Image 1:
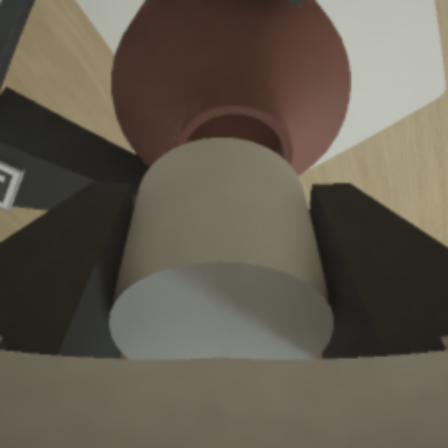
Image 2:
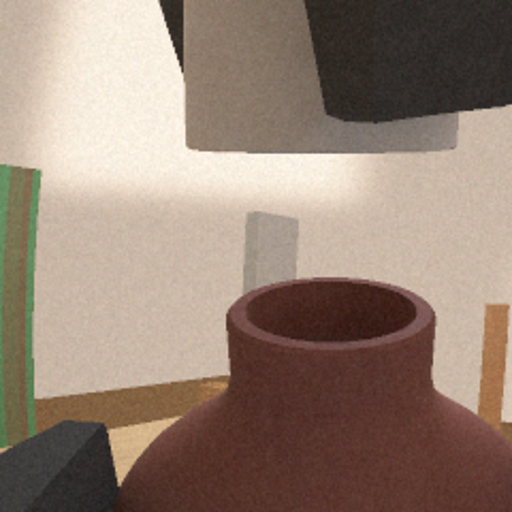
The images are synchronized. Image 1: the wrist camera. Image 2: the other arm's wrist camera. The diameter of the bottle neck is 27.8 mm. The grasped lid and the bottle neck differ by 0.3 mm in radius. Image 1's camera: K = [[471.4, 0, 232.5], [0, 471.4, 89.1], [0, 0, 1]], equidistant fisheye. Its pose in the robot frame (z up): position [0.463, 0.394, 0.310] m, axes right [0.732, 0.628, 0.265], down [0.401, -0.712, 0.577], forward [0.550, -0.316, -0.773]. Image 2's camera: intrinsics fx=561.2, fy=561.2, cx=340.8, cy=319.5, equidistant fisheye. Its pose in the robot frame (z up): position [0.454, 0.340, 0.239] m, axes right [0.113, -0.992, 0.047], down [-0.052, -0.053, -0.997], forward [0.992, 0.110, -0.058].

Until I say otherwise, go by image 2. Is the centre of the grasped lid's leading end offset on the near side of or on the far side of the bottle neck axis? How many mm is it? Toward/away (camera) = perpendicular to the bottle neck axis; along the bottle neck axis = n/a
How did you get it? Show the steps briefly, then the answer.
Image 2: leading end at [321, 142], bottle neck at [331, 307]
Image 1: leading end at [221, 208], bottle neck at [233, 158]
Let g be the gap along the axis, d the offset away from image 2's camera, and s the offset to the right in image 2
s ≈ -1.2 mm
In image 2 it looks 19.0 mm out along the axis: 0.94 g + 0.35 d = 19.0
In image 1 it looks -2.6 mm across the axis (right is positive): 0.85 d - 0.53 s = -2.6
Solving: g = 21.6 mm, d = -3.8 mm
Final answer: 3.8 mm to the near side

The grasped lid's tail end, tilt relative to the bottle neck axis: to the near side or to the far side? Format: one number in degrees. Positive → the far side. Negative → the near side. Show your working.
If it were straight, the grasped lid would be seen about 86° from end-on
It's seen about 86° from end-on
Its tail end leans 86 - 86 = 0°
Final answer: 0
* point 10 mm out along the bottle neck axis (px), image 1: [234, 184]
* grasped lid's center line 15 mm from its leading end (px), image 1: [221, 267]
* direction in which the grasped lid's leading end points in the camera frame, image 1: [-0.02, -0.42, 0.91]
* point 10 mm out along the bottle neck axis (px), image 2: [331, 233]
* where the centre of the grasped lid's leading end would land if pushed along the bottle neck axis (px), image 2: [321, 318]
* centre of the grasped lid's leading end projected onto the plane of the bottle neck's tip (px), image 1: [221, 147]
